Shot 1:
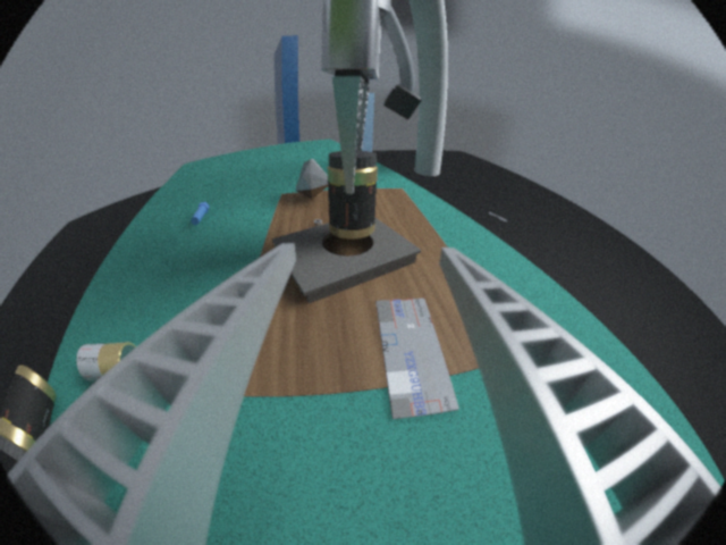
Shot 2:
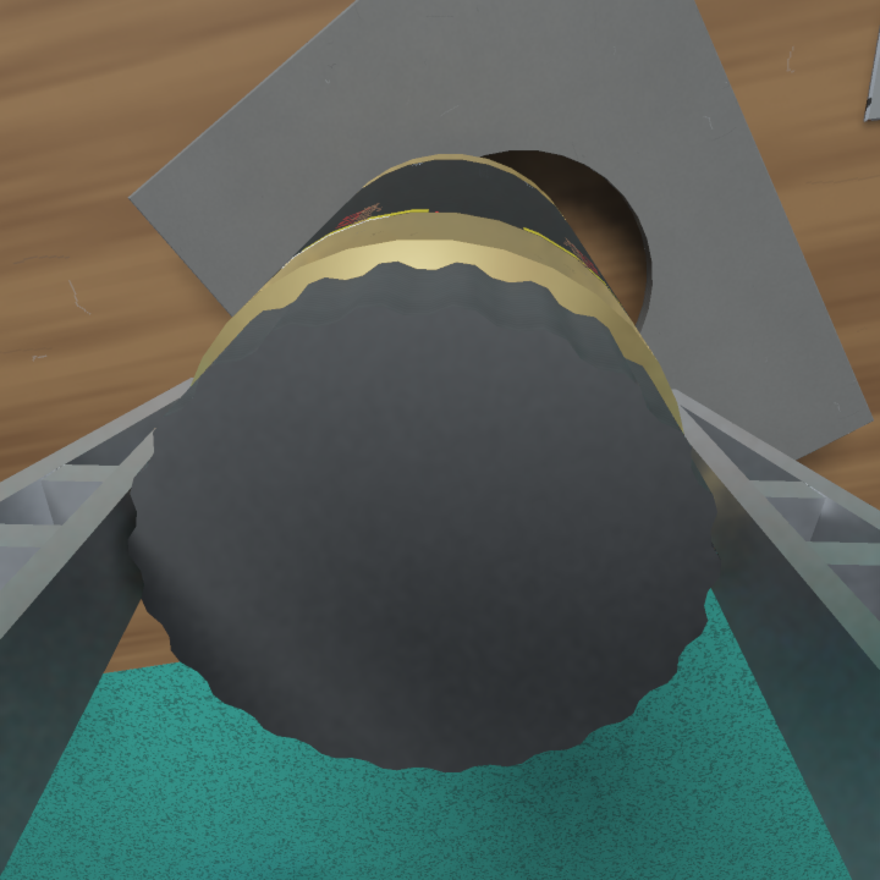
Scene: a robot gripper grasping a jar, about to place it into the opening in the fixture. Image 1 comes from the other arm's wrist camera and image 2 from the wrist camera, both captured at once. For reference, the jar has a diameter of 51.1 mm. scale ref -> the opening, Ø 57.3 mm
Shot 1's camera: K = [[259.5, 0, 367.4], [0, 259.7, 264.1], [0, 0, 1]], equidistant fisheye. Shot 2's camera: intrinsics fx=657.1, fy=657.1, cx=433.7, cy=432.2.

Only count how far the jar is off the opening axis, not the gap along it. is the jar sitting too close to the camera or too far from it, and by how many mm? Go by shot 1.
too far from the camera, 13.4 mm
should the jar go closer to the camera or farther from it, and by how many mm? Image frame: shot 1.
closer to the camera, 13.4 mm
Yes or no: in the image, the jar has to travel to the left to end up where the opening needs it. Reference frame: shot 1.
Yes
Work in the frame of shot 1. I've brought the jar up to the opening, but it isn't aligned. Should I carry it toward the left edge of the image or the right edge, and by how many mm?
The left edge, 4.7 mm
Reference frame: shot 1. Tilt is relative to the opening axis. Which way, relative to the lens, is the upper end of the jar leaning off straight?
Away from the lens
